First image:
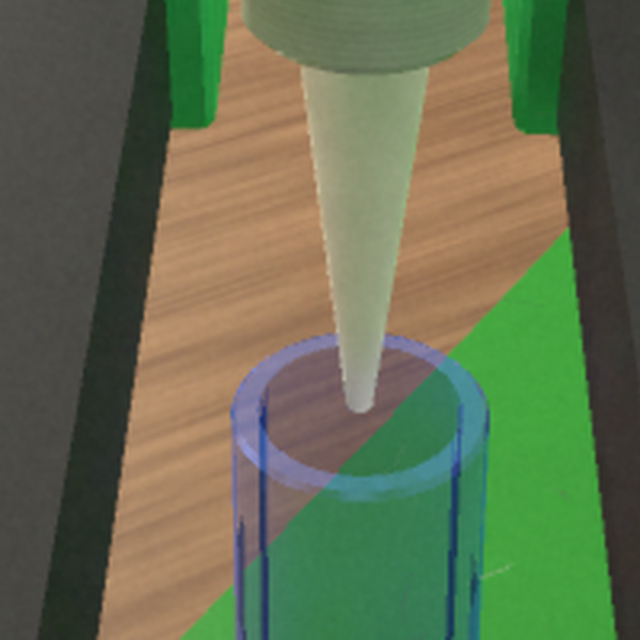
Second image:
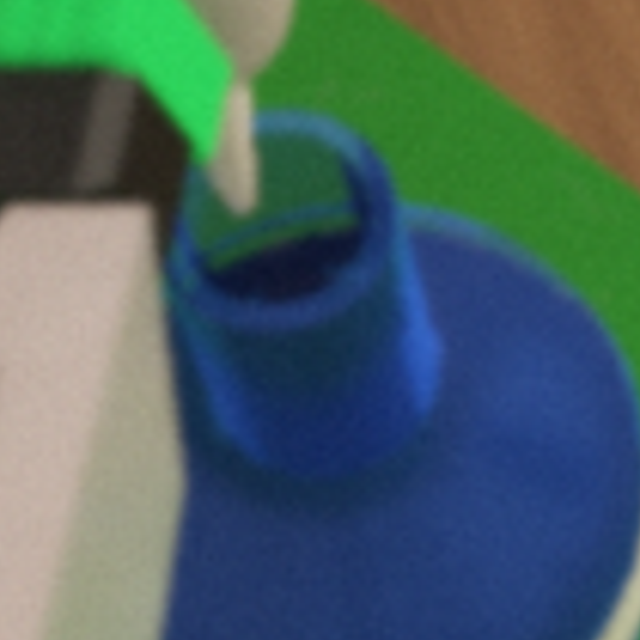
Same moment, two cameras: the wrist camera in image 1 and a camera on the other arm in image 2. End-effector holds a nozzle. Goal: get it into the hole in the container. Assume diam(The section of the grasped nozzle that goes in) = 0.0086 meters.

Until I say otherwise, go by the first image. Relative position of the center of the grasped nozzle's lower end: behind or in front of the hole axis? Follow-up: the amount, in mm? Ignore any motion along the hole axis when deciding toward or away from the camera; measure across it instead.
2.1 mm in front
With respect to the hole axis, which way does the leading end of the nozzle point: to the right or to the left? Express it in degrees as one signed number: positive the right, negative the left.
0
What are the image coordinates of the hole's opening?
[360, 406]
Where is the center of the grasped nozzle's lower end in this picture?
[359, 404]
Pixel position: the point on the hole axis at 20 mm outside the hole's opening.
[364, 149]
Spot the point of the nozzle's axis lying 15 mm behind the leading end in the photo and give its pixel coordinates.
[362, 210]
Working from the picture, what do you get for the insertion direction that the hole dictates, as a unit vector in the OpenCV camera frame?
[-0.01, 0.93, 0.37]
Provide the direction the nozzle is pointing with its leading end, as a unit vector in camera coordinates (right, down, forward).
[-0.01, 0.93, 0.37]
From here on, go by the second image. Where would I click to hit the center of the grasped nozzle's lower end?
[241, 201]
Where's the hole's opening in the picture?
[274, 216]
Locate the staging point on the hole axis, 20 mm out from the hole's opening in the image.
[232, 86]
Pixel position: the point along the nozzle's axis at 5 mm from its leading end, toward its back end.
[231, 170]
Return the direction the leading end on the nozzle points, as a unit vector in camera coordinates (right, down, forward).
[0.02, 0.45, 0.89]
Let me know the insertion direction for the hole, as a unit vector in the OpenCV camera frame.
[0.02, 0.45, 0.89]
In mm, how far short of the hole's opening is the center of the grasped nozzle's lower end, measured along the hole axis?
1.9 mm
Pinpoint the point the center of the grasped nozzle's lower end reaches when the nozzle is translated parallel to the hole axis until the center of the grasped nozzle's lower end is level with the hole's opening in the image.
[245, 212]
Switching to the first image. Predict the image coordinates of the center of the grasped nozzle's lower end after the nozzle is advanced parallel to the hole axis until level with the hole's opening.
[359, 427]
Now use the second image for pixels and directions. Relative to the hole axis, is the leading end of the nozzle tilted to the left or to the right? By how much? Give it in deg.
0 degrees
